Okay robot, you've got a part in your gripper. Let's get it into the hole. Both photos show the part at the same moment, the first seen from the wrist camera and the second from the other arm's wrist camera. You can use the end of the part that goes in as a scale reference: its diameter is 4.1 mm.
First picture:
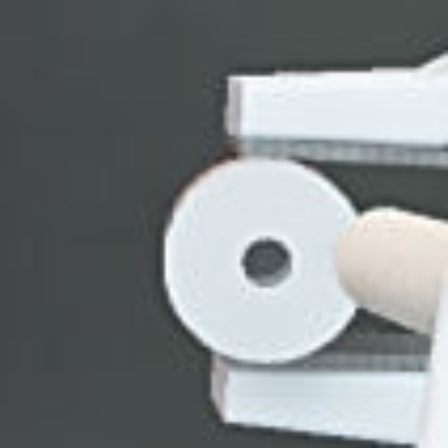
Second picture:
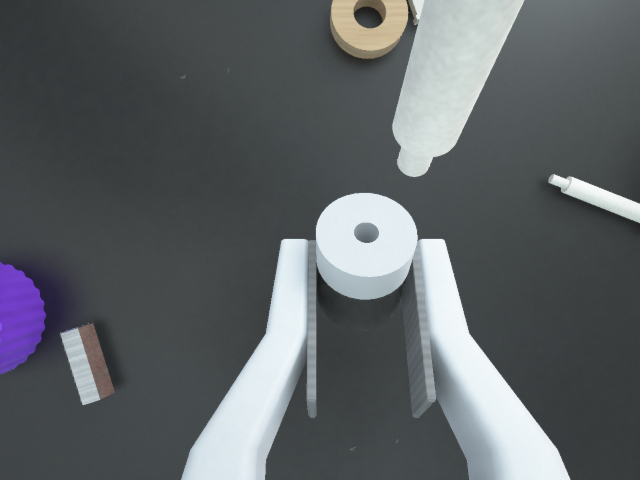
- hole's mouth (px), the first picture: (267, 262)
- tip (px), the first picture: (357, 251)
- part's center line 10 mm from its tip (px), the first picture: (394, 263)
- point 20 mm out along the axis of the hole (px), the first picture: (279, 291)
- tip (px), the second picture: (413, 163)
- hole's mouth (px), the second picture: (366, 232)
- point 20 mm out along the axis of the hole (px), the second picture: (377, 153)
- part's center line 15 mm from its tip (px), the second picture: (441, 83)
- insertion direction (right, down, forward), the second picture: [0.00, 0.55, 0.83]
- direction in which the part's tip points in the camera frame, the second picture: [-0.02, 0.40, 0.92]
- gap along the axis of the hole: 23.9 mm
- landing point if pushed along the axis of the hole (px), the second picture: (391, 259)
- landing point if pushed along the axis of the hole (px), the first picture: (332, 222)
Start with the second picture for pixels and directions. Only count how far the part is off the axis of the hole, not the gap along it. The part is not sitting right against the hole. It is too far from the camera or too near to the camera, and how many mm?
Too near to the camera, by 4.6 mm.
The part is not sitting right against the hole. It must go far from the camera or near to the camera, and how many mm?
Far from the camera, by 4.6 mm.
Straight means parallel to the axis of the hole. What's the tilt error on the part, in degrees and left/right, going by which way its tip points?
3.4° left
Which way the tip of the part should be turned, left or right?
It should be turned to the right.
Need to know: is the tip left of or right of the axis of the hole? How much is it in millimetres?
5.0 mm right
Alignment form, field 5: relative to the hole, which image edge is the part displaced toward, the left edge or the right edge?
Right edge
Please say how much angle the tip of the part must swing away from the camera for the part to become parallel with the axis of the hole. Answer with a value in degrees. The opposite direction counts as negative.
-9.6
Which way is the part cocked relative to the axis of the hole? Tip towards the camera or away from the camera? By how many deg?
9.6° away
